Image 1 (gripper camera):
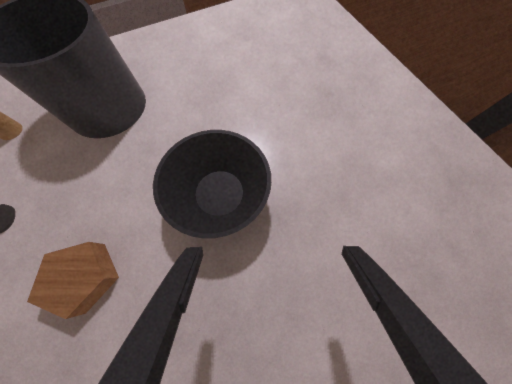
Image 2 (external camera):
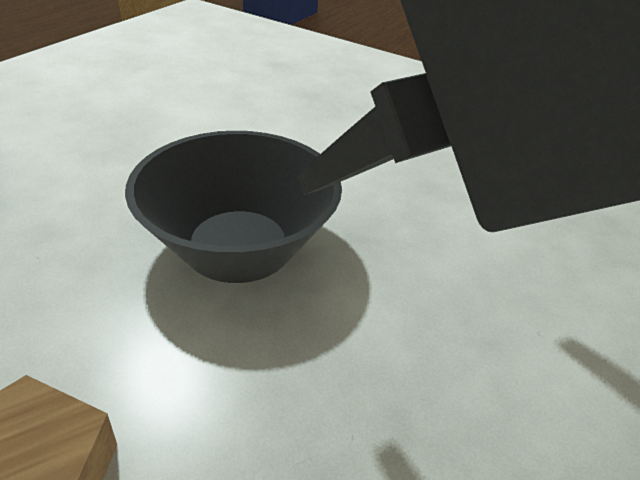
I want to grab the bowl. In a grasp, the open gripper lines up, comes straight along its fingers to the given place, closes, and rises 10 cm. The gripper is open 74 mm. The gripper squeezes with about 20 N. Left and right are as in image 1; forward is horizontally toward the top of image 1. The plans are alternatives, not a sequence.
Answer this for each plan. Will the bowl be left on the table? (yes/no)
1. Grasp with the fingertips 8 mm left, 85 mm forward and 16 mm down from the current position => yes
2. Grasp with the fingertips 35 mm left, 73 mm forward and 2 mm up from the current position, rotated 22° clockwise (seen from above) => yes
